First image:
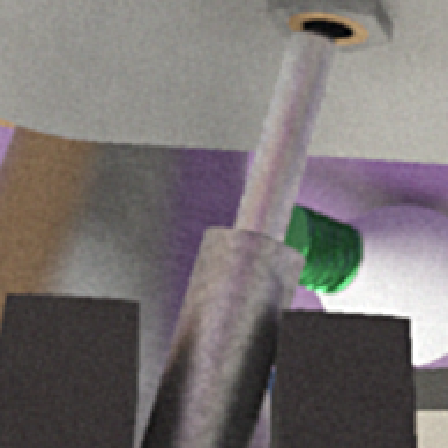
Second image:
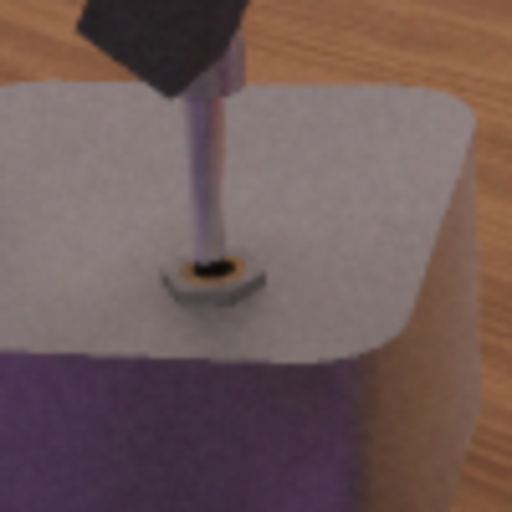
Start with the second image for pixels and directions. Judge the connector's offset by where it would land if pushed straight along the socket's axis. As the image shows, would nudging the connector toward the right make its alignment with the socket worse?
No
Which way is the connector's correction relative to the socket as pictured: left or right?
Right
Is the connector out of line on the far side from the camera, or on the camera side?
On the far side from the camera, 1.3 mm.
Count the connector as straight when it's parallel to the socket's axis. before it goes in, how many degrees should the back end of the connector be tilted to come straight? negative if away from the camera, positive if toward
+6°
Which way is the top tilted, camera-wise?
Away from the camera.
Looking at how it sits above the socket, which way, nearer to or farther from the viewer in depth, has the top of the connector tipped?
Away from the viewer
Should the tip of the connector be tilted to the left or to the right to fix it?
The tip should be tilted to the right.
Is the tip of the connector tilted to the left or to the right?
The tip is tilted to the left.
